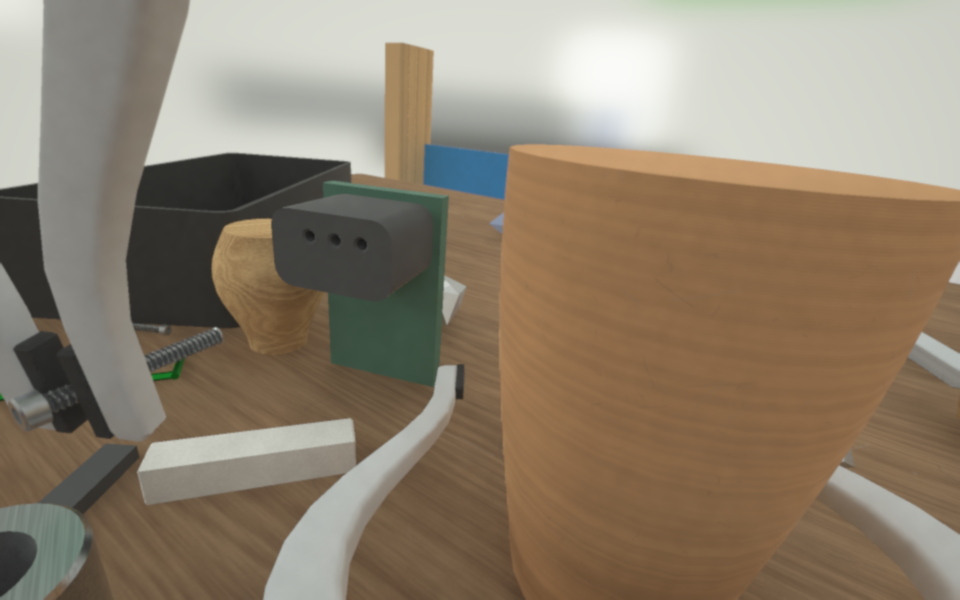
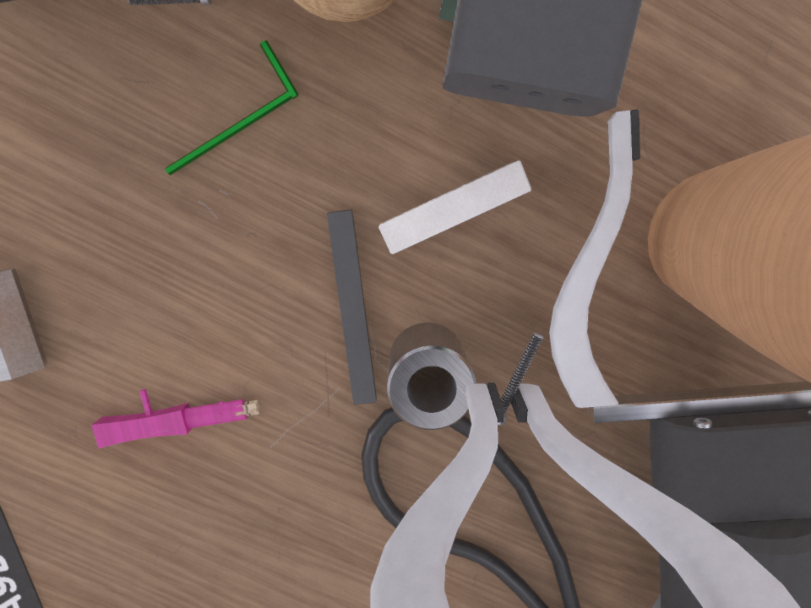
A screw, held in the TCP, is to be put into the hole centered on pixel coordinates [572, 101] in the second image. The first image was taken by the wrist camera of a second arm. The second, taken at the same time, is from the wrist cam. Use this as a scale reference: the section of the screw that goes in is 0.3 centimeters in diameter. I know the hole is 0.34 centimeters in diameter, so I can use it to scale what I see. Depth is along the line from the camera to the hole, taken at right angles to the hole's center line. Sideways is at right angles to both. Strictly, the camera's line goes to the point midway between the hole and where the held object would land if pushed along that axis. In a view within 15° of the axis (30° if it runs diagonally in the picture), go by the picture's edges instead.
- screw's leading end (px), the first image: (218, 335)
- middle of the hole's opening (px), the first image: (360, 245)
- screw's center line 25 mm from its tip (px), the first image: (29, 411)
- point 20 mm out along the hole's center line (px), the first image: (319, 263)
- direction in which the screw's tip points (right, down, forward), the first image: [0.49, -0.31, 0.81]
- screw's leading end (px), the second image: (538, 335)
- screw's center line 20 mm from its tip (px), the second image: (505, 401)
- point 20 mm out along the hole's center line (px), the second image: (552, 187)
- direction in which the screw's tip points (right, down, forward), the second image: [0.38, -0.90, -0.22]
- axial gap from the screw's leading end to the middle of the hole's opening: 56.8 mm
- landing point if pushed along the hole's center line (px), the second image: (592, 106)
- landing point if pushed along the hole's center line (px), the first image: (377, 252)
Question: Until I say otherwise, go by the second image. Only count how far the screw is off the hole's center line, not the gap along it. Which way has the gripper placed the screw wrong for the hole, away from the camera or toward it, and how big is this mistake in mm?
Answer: Away from the camera, 3.0 mm.
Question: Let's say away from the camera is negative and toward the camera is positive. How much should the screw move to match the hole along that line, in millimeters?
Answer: +3.0 mm
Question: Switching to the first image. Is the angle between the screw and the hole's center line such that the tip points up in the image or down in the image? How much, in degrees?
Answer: down, 5°
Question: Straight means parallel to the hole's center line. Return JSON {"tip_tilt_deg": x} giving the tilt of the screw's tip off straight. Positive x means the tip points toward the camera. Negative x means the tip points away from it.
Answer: {"tip_tilt_deg": 12}
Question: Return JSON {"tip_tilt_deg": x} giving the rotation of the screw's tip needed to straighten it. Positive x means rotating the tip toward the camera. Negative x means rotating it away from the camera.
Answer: {"tip_tilt_deg": -12}
